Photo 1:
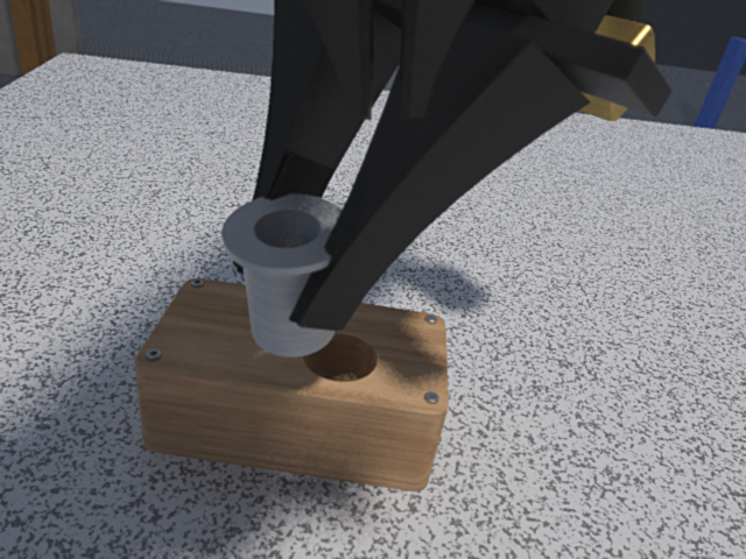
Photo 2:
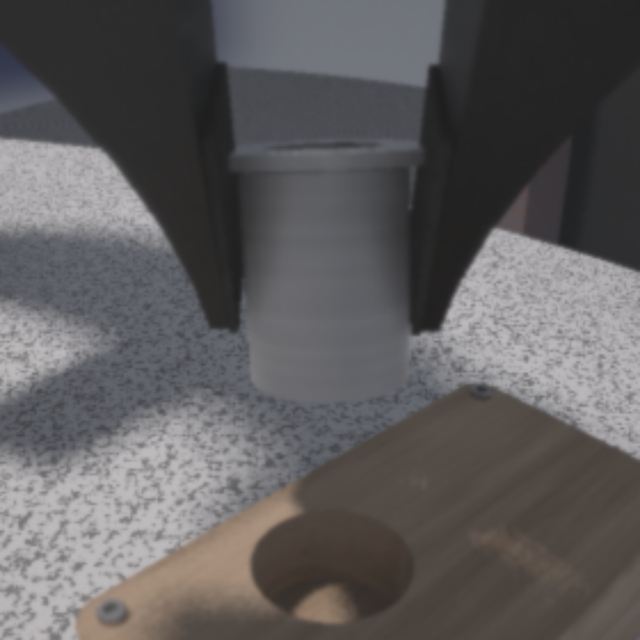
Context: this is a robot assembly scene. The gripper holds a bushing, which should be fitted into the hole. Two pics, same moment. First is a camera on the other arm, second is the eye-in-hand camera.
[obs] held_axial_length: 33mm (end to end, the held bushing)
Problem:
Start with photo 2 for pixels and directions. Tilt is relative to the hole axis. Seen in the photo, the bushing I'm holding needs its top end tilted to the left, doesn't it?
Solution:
No
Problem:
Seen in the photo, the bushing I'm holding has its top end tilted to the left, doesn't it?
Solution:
Yes
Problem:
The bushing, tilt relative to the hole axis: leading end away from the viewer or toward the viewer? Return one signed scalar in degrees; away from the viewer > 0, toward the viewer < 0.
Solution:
-9.0
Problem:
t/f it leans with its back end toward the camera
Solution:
false
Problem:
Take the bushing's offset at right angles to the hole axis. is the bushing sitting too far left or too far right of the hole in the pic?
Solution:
too far left
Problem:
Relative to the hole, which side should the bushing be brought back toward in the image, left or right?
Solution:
Right
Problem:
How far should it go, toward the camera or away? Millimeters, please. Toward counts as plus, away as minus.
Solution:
+19.4 mm
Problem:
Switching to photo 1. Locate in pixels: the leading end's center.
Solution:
[293, 326]
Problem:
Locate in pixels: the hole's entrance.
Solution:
[340, 356]
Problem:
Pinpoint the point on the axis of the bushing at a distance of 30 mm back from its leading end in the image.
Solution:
[288, 239]
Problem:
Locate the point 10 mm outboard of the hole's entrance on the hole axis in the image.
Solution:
[343, 331]
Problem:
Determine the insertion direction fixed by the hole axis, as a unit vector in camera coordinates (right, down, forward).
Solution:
[-0.13, 0.84, 0.53]
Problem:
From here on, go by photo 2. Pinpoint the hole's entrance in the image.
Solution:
[332, 562]
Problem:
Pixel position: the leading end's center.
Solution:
[330, 373]
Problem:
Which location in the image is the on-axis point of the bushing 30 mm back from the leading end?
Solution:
[323, 170]
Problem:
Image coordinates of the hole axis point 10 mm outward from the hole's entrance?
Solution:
[333, 507]
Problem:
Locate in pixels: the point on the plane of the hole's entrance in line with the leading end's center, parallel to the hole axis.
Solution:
[328, 480]
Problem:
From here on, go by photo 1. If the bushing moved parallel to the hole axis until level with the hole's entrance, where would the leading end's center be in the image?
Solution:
[289, 379]
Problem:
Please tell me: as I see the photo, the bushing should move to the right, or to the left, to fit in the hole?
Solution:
To the right
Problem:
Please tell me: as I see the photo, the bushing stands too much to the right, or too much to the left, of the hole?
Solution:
Too much to the left
